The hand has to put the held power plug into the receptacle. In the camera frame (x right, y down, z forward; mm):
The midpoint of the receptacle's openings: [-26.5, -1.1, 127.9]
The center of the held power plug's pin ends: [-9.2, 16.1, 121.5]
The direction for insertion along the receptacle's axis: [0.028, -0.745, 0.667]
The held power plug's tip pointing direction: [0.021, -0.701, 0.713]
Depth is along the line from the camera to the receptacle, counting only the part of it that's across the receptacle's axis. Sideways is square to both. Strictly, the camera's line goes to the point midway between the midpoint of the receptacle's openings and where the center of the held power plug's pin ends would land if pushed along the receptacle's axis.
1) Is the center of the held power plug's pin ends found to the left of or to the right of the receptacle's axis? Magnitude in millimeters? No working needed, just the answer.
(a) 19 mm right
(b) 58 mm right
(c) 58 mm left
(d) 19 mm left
a
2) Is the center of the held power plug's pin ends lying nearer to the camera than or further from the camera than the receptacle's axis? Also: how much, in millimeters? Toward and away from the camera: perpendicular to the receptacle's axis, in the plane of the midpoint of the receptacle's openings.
Further, 3 mm
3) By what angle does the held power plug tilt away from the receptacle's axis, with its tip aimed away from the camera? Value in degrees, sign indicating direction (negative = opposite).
3.7
